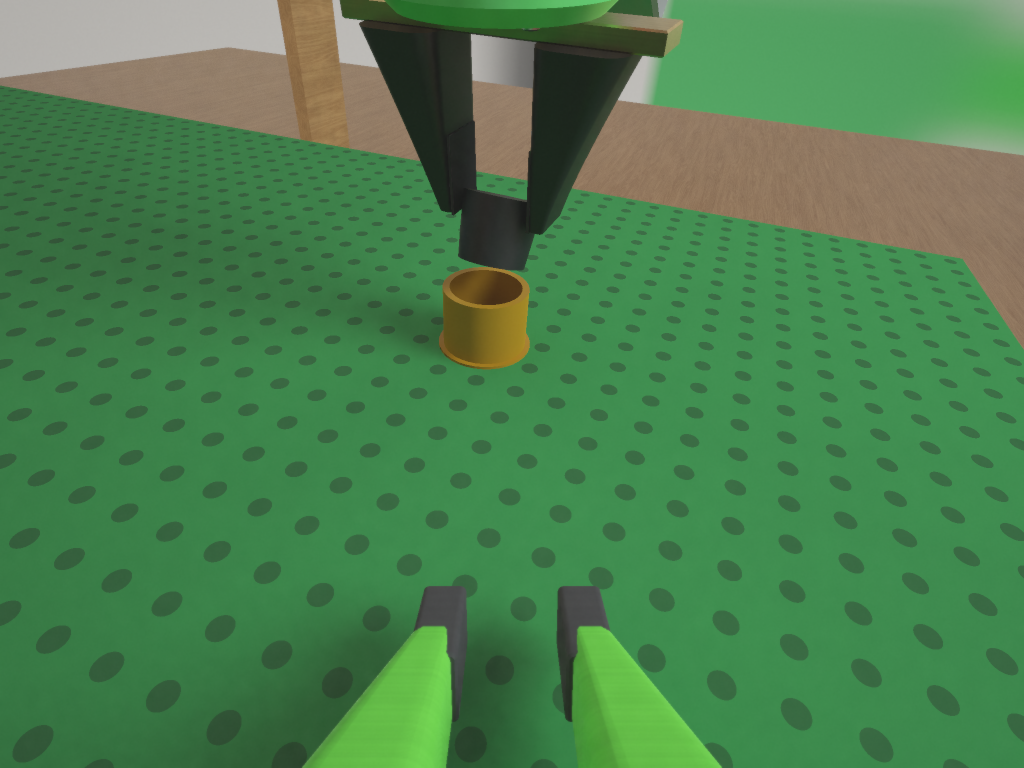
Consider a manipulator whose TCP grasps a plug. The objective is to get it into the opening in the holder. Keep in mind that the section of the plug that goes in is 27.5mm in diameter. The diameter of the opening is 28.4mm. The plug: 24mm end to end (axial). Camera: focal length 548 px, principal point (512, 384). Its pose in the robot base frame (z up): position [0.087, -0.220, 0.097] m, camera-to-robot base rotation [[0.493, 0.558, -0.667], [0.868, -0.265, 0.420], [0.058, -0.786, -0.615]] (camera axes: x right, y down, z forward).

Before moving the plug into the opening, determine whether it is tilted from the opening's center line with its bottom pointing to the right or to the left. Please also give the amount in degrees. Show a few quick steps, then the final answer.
Bottom at (491, 262)
20 mm back along its center line: (501, 207)
If it were straight, that would be at (493, 209)
The difference has a component of 8.4 px to the right
At about 2.8 px/mm, that's 8.4 / 2.8 = 3.0 mm
Its tail end leans asin(3.0 / 20) = 9° that way, so its bottom points to the left
Answer: 9° left

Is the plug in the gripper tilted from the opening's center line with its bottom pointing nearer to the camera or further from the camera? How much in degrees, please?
17° nearer

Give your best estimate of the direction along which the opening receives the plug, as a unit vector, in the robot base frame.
[0.00, 0.00, -1.00]

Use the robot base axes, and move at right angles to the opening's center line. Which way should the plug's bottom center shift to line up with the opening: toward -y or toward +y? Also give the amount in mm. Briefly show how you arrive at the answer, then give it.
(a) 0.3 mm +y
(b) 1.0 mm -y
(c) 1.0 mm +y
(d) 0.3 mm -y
Move to the right ≈ -1.6 mm, along [0.48, 0.88, 0.00]
Move further from the camera ≈ 0.8 mm, along [-0.88, 0.48, 0.00]
y: -1.6 × 0.88 + 0.8 × 0.48 = -1.0 mm
Answer: b

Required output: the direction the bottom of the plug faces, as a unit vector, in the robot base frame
[0.19, -0.27, -0.94]

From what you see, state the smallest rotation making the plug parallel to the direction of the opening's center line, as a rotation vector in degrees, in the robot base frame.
[16, 11, 0]

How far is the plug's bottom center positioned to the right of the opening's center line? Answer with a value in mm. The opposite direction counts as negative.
+1.6

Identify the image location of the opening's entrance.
(486, 286)

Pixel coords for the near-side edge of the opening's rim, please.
(485, 305)

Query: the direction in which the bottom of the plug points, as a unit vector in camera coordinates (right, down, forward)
[-0.20, 0.92, 0.34]

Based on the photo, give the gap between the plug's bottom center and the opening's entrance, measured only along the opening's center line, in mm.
10.8

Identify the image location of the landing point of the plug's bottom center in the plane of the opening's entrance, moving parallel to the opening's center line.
(490, 287)

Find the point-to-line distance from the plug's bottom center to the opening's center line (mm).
1.8
